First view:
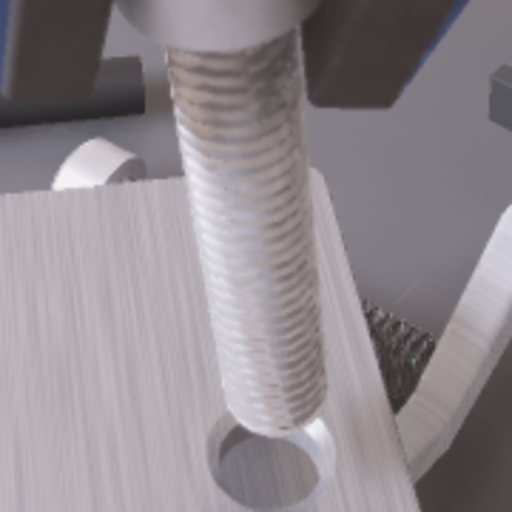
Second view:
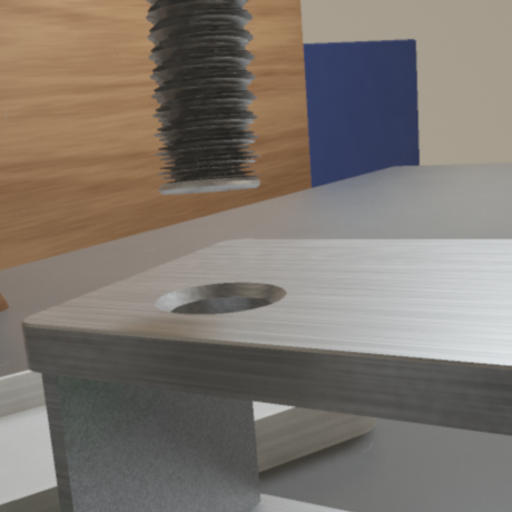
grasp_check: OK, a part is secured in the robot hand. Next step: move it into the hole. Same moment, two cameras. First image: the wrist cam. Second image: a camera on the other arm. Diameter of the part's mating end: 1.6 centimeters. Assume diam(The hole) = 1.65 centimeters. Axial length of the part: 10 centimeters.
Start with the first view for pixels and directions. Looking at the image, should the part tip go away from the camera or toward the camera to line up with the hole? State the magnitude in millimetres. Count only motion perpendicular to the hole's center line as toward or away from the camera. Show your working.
The first view: bottom at (276, 391), hole at (270, 453)
The second view: bottom at (209, 190), hole at (220, 297)
Let g be the gap along the axis, d the offset away from the first view's camera, and s the offset to the right in the first view
s ≈ 0.2 mm
In the first view it looks 8.9 mm out along the axis: 0.54 g + 0.84 d = 8.9
In the second view it looks 16.3 mm out along the axis: 0.97 g - 0.16 d - 0.16 s = 16.3
Solving: g = 16.8 mm, d = -0.2 mm
Final answer: away, 0.2 mm
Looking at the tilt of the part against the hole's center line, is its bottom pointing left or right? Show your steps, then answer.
Bottom at (276, 391)
50 mm back along its center line: (248, 182)
If it were straight, that would be at (293, 163)
The difference has a component of 42.8 px left
At about 7.78 px/mm, that's 42.8 / 7.78 = 5.5 mm
Its rear end leans asin(5.5 / 50) = 6° that way, so its bottom points right
Final answer: right
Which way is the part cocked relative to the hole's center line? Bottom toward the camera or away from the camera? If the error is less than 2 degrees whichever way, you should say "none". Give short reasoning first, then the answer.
If it were straight, the part would be seen about 35° from end-on
It's seen about 31° from end-on
Its rear end leans 35 - 31 = 4° toward the camera, so its bottom points away from the camera
Final answer: away
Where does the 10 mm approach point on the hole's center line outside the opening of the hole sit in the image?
(273, 416)
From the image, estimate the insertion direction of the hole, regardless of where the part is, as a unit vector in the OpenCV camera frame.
[0.02, 0.78, 0.63]
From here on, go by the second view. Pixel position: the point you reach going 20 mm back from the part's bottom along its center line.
(201, 56)
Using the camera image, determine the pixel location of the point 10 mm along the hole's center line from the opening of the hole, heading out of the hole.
(214, 234)
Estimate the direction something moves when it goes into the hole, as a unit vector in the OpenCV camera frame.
[0.11, 0.97, 0.22]
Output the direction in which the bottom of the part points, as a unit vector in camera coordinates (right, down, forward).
[0.07, 0.99, 0.10]
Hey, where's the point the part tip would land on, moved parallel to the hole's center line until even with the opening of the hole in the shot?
(218, 297)
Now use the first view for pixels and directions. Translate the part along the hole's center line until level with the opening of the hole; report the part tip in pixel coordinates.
(272, 454)
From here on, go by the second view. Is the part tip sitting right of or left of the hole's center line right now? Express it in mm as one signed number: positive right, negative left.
-0.2
